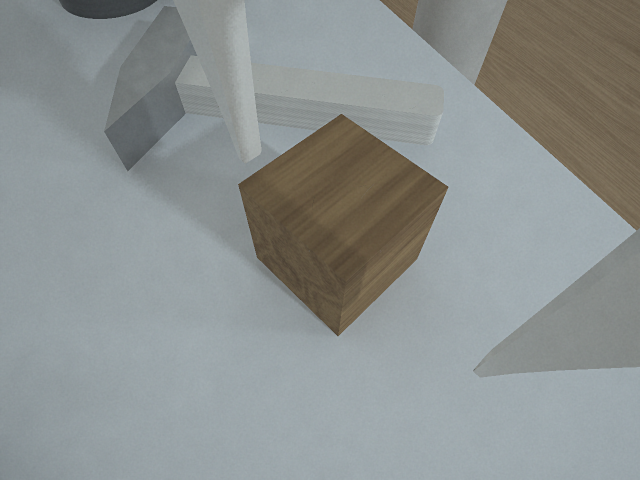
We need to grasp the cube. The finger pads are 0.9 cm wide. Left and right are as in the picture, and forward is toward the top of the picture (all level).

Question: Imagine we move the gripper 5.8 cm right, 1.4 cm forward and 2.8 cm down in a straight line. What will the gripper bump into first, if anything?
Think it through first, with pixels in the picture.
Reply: Path of the gripper's tip: [349, 245] to [480, 251]
Height above the table: 5.8 cm to 3.1 cm
After 1.2 cm, a finger hits the cube at [288, 150].
Answer: The cube
